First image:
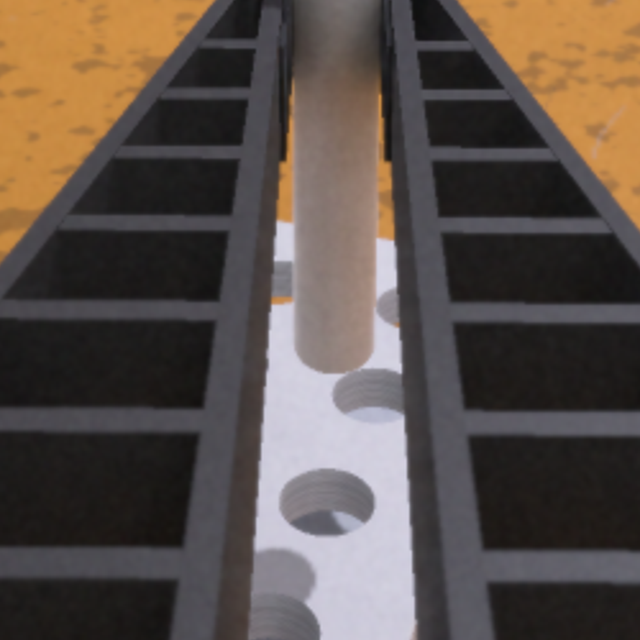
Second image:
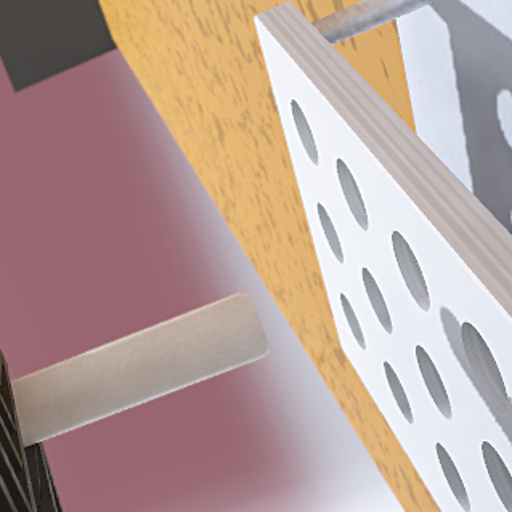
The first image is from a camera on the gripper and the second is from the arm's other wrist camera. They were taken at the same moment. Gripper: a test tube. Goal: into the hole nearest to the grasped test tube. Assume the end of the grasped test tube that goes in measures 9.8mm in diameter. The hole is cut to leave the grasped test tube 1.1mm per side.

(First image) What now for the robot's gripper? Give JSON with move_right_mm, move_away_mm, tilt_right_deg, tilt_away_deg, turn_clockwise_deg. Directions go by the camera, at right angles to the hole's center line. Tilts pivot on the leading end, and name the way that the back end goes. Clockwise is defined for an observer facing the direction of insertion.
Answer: {"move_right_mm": -0.8, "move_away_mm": -0.6, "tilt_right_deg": 0, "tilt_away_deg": 0, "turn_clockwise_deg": 0}
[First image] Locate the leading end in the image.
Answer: (334, 351)
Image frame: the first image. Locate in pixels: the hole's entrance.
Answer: (326, 501)
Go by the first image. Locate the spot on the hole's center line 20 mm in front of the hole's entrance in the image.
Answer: (327, 366)
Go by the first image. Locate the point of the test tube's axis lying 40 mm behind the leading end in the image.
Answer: (336, 45)
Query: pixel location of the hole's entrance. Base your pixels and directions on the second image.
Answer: (410, 271)
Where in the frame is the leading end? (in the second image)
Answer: (257, 322)
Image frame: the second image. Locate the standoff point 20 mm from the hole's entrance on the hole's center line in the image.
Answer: (271, 324)
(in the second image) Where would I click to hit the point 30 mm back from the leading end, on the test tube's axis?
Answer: (61, 397)
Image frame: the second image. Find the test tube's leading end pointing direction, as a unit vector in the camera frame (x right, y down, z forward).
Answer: [0.92, -0.36, -0.16]
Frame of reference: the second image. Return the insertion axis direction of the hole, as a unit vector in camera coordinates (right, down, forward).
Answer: [0.92, -0.36, -0.16]
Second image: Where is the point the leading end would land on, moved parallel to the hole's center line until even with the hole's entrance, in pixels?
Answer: (407, 264)
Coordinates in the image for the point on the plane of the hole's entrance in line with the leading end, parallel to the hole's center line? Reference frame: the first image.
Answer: (333, 498)
